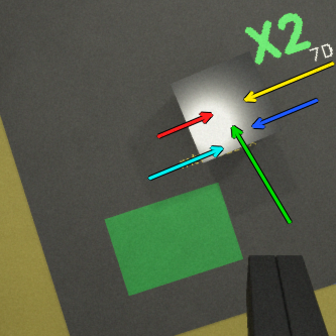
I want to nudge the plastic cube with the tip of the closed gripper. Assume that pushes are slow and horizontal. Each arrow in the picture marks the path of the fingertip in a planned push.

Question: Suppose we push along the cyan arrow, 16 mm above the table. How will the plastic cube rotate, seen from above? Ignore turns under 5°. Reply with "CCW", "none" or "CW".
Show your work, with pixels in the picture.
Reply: The push goes from [149, 178] to [221, 148].
In the picture, it goes mostly right.
The center of mass is at [224, 109].
The push's line passes below the center of mass.
Pushing right, below the center of mass, turns it counterclockwise.
Answer: CCW
